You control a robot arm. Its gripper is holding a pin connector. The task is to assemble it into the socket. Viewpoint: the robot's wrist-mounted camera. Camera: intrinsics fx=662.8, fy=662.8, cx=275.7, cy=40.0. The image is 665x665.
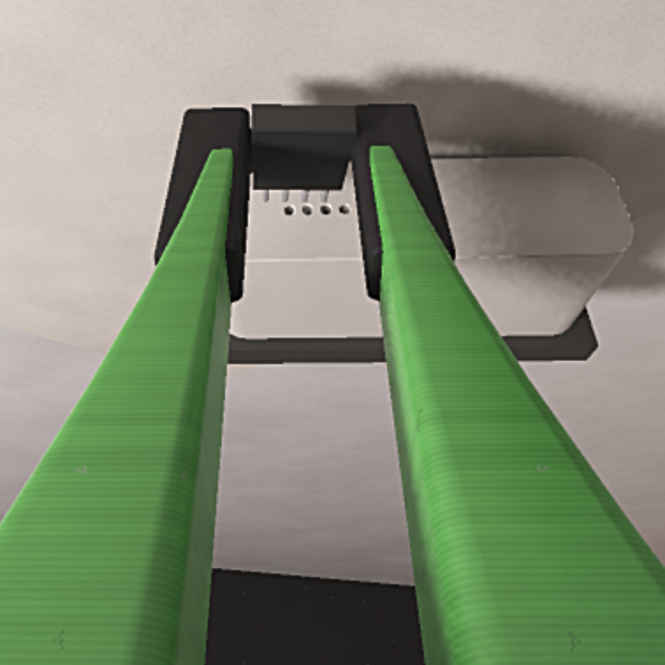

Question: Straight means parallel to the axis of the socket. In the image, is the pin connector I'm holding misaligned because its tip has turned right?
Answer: No
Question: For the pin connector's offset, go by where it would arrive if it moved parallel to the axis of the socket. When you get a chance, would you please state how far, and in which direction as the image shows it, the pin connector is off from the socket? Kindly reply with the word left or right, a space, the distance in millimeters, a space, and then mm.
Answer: left 4.2 mm
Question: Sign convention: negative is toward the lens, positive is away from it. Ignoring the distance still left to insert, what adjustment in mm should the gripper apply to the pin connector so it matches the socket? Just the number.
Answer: 1.7
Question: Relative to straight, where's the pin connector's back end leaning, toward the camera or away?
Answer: It's leaning toward the camera.
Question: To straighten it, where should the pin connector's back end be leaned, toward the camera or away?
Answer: It should be leaned away from the camera.
